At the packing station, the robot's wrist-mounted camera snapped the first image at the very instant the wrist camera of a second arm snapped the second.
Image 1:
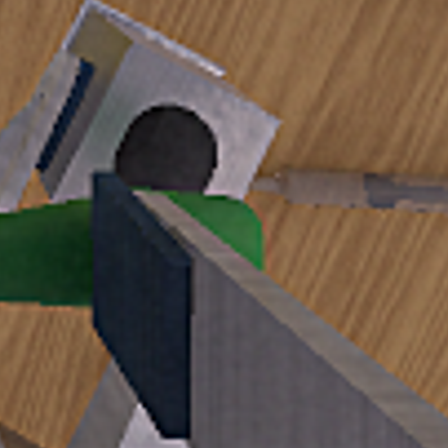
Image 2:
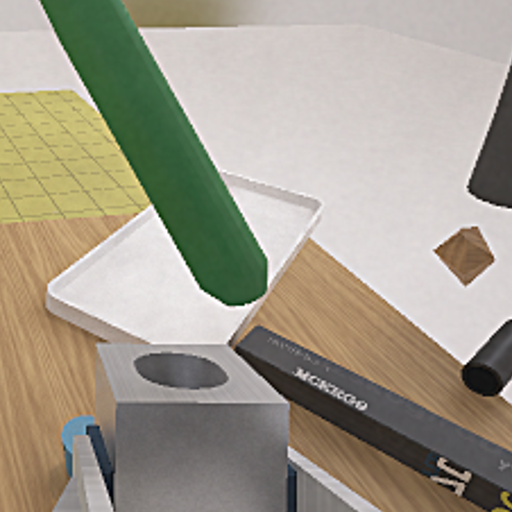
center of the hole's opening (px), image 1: x=165, y=161
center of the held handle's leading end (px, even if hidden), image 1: x=235, y=243
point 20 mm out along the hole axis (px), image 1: x=200, y=202
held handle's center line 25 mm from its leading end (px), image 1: x=192, y=246
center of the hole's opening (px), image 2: x=179, y=369
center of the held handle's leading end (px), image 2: x=245, y=297
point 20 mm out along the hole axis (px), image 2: x=182, y=245
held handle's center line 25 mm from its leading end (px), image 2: x=166, y=156
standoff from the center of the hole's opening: 13 mm
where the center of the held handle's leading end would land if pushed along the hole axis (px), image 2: x=243, y=377
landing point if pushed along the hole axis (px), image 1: x=210, y=214
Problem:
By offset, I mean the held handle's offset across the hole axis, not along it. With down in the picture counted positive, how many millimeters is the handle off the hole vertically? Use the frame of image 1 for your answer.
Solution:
7 mm
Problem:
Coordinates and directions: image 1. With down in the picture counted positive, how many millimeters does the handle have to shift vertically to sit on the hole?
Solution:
-7 mm
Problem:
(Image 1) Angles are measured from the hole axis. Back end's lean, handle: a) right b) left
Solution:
b
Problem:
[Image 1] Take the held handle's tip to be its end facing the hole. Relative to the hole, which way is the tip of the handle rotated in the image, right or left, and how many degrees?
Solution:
Right, 26 degrees
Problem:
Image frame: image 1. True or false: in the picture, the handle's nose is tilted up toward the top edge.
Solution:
False
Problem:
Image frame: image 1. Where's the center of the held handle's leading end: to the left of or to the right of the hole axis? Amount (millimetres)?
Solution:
6 mm right
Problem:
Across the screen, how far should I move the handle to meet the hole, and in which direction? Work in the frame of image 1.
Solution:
6 mm to the left
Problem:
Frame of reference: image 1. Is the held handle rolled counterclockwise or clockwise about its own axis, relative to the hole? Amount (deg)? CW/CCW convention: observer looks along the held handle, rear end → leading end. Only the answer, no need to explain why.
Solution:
29° counterclockwise
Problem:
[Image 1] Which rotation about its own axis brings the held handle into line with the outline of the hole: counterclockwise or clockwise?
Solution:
clockwise
